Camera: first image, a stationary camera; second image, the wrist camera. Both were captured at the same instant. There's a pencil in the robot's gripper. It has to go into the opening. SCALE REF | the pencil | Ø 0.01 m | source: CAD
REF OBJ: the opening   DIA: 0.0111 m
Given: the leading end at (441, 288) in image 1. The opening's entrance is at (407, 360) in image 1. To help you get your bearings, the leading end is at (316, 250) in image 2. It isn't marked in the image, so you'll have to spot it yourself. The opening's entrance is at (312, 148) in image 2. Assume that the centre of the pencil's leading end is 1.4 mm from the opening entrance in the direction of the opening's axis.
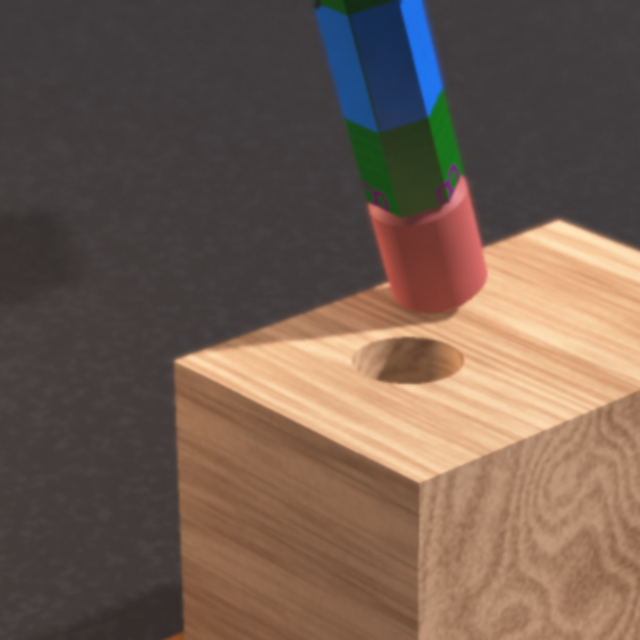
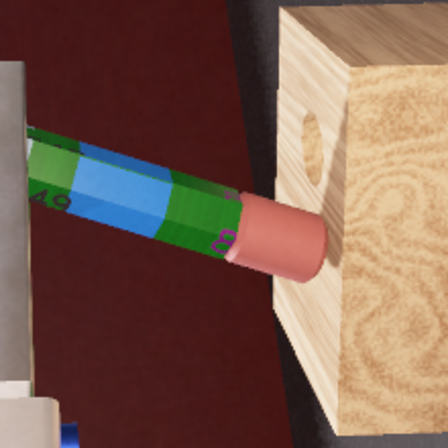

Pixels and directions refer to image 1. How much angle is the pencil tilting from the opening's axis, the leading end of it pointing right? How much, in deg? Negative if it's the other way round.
11.9
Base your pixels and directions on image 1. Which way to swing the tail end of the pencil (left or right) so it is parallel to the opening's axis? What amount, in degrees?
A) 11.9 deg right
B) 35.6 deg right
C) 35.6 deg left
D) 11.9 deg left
A
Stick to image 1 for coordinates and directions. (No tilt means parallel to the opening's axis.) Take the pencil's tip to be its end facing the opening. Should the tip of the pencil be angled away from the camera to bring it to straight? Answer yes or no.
no
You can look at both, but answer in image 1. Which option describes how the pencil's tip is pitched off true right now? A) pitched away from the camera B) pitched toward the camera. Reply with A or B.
A
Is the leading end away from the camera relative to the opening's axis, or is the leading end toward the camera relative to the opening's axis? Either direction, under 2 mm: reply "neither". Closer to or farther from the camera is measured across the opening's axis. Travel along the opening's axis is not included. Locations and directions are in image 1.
Away
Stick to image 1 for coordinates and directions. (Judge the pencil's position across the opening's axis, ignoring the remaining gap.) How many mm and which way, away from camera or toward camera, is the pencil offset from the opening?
14.4 mm away from the camera.
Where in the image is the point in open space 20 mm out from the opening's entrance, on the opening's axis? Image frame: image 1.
(408, 169)
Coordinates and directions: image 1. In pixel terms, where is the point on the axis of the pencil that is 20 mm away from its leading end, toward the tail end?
(400, 130)
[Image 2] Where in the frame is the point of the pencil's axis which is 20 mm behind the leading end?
(183, 210)
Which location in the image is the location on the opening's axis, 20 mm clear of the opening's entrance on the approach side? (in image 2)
(178, 152)
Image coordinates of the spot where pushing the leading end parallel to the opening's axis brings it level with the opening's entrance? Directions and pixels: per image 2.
(326, 250)
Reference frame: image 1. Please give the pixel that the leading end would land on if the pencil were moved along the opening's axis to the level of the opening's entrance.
(441, 301)
